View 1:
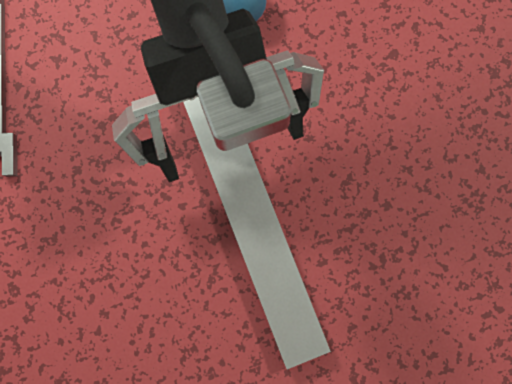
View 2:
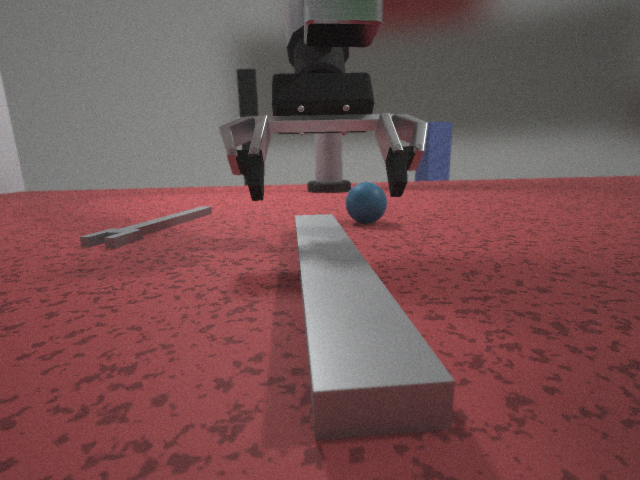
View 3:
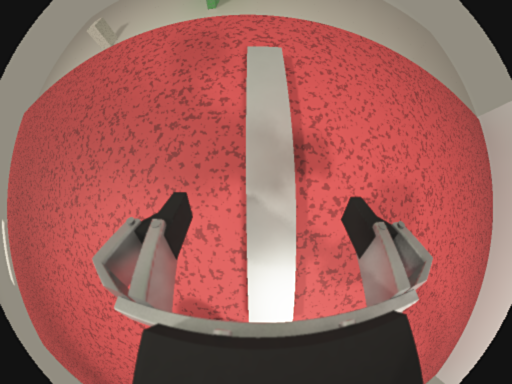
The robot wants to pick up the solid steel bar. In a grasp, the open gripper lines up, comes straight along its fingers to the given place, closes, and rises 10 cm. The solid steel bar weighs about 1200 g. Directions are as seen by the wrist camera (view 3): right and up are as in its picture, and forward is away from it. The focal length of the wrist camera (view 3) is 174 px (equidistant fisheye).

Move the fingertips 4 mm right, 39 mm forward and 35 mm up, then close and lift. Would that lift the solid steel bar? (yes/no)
yes

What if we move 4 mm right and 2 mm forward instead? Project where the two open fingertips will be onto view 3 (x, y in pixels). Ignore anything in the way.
(197, 205) and (349, 208)

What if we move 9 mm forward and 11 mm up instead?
(195, 186) and (338, 190)

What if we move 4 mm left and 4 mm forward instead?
(186, 205) and (337, 208)
